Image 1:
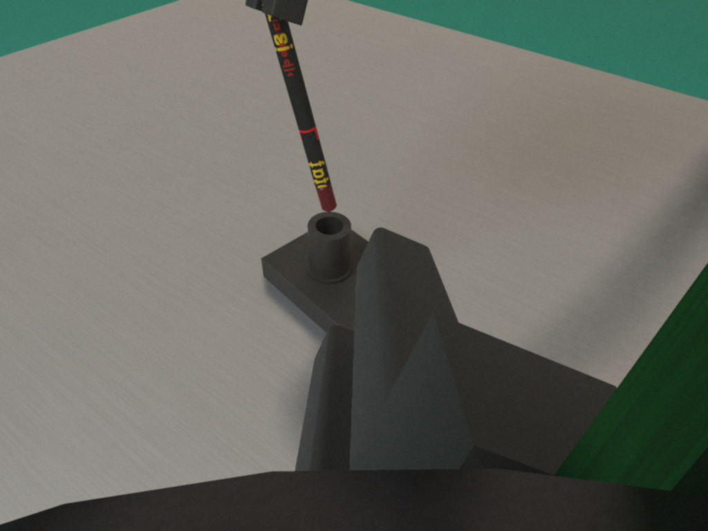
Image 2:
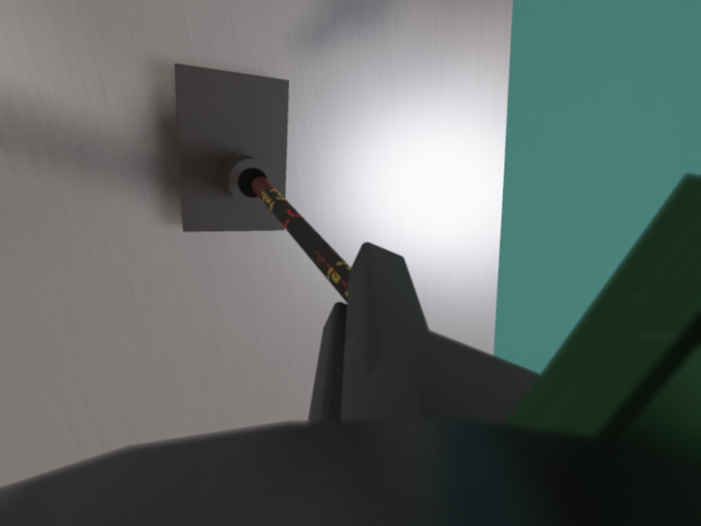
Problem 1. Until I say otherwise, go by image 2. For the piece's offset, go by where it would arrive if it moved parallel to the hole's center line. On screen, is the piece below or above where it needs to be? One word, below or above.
above
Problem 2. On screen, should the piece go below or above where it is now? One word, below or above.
below
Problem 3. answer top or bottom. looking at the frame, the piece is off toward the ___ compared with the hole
top
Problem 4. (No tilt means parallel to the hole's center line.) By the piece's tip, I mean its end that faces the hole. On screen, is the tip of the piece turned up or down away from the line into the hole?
up
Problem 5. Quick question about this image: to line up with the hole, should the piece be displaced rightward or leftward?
It should be displaced leftward.
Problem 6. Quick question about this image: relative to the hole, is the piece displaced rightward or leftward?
It's displaced rightward.
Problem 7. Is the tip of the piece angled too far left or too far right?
Too far left
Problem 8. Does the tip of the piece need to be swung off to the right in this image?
Yes.
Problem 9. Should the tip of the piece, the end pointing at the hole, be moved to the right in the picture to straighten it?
Yes
